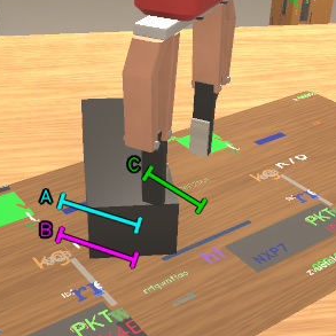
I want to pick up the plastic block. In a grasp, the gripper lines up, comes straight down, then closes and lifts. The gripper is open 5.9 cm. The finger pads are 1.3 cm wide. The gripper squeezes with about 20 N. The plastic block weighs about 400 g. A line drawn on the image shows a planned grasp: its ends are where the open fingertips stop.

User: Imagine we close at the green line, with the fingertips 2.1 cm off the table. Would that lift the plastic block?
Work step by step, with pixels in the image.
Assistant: Open fingertips: [147, 173] and [201, 206]
Way in: a finger hits the plastic block at [140, 150].
Answer: No
